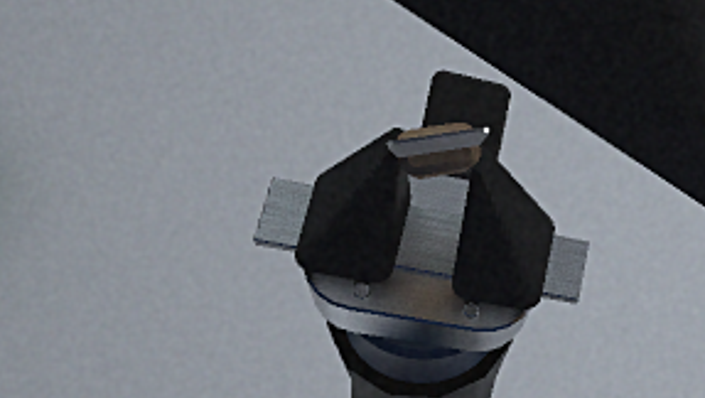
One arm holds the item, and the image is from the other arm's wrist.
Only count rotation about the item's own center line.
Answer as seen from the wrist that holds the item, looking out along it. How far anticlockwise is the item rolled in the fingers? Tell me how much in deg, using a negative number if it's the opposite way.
-23

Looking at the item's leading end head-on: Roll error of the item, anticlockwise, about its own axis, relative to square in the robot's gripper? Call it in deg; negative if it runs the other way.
23

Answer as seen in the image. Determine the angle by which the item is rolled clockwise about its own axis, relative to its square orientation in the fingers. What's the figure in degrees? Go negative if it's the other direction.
-23

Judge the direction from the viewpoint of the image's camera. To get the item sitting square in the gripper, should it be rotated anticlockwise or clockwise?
clockwise
